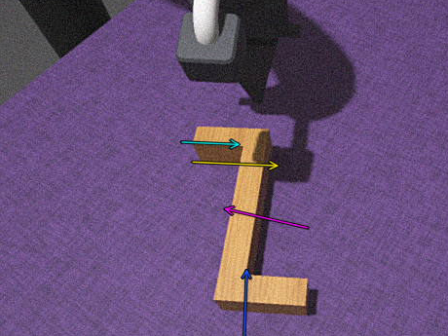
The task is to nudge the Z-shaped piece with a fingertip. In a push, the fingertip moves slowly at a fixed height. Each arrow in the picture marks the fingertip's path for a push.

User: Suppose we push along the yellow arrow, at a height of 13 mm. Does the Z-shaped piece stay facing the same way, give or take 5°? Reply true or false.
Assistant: false
